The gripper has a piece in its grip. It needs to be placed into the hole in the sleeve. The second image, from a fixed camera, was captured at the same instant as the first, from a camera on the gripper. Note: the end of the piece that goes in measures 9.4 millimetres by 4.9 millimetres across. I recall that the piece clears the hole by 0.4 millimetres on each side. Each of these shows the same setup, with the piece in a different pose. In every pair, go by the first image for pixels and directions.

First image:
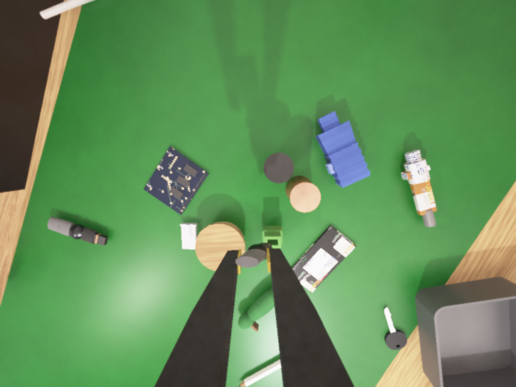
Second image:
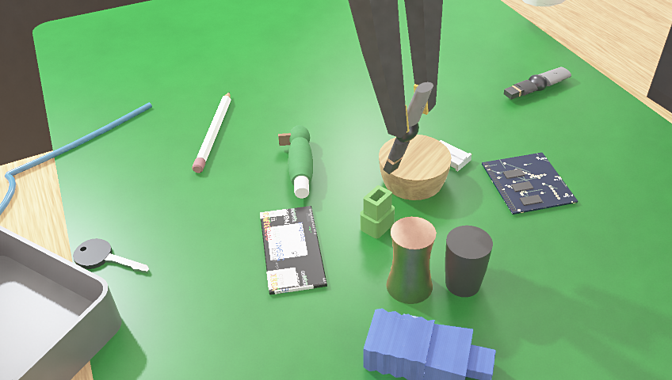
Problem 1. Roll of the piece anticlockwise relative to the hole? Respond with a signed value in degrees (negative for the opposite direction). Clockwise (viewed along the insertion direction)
0
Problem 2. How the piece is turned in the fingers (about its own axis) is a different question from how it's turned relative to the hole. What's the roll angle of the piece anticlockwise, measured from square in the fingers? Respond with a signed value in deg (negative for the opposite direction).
-2
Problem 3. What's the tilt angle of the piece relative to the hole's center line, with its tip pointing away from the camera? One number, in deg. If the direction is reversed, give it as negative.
+13
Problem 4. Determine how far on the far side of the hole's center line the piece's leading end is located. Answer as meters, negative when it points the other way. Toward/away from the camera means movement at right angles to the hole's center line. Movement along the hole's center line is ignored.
-0.005
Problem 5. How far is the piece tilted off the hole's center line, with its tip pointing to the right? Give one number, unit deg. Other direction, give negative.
+9
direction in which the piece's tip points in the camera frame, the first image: [0.21, 0.05, 0.98]

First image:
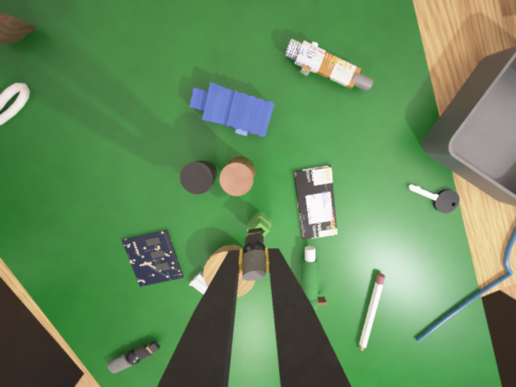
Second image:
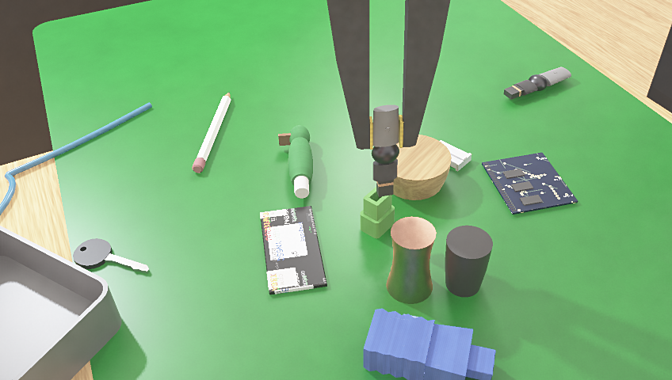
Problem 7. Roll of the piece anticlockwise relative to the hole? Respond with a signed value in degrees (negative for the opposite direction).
-38
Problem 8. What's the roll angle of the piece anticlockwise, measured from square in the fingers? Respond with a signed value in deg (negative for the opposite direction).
+9
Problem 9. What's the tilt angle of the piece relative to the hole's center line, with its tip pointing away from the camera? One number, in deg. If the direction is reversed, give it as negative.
-2
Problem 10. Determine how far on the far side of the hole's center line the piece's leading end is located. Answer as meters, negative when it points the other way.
-0.004
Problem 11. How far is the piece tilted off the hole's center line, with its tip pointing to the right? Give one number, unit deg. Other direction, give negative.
-1
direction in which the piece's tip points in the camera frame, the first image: [-0.03, -0.28, 0.96]

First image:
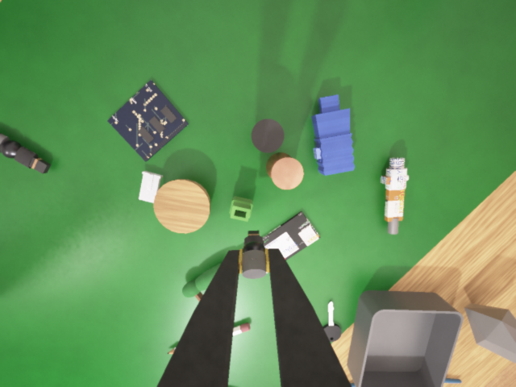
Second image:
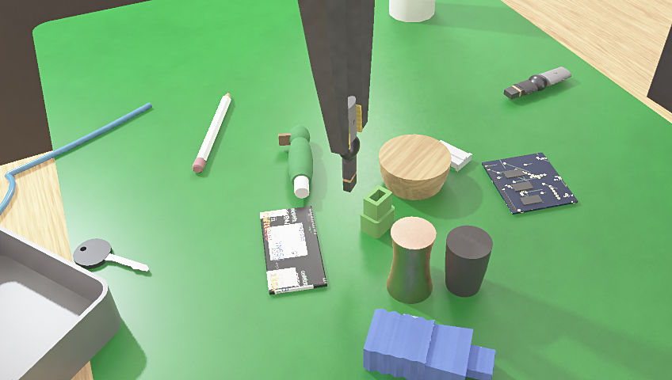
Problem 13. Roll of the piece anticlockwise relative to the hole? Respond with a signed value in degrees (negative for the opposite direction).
+16
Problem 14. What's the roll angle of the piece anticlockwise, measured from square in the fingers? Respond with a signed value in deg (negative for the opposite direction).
0
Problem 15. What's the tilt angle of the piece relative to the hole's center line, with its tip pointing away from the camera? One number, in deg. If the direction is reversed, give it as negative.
0
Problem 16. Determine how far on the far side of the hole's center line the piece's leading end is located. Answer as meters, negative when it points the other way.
+0.013
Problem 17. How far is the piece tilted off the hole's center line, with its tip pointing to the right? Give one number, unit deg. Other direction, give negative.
0
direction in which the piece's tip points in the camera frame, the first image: [-0.04, -0.23, 0.97]

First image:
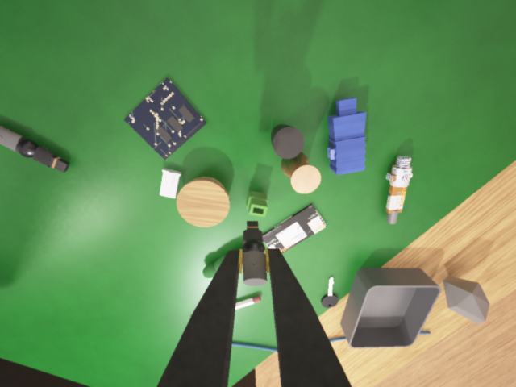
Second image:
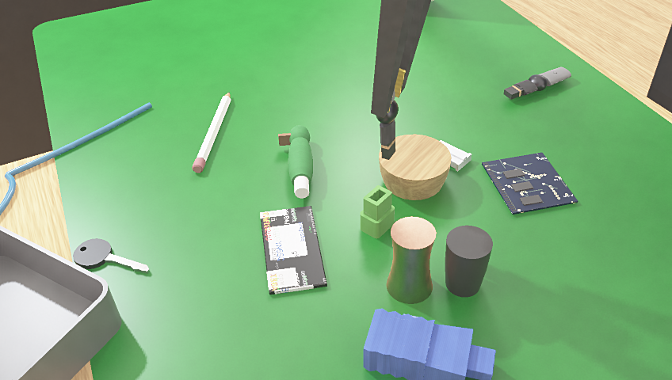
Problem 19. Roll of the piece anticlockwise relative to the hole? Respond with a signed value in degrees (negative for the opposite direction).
+11
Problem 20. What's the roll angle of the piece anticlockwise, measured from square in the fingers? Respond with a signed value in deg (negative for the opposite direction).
-5
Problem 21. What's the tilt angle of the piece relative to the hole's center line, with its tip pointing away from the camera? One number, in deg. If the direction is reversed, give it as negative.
-4
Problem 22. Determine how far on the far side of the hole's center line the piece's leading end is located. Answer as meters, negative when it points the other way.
-0.004
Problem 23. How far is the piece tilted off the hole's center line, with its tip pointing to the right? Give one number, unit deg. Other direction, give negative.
+1
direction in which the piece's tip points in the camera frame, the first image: [-0.06, -0.47, 0.88]

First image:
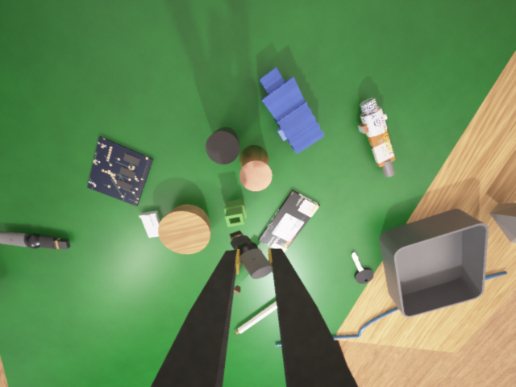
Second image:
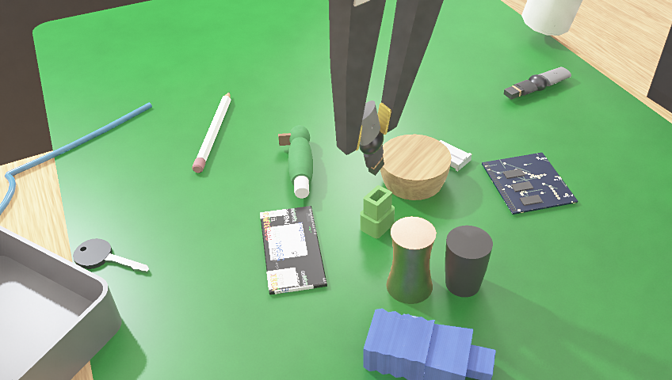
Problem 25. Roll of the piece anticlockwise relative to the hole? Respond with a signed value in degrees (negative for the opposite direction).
0
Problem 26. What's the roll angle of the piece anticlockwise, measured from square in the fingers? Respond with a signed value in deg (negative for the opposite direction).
+11
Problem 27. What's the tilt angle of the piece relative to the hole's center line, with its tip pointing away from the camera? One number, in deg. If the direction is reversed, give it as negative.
+14
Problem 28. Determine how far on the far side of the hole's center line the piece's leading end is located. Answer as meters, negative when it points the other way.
0.000
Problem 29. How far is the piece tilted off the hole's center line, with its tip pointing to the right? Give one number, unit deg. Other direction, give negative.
-17
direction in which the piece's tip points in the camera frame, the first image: [-0.36, -0.22, 0.91]
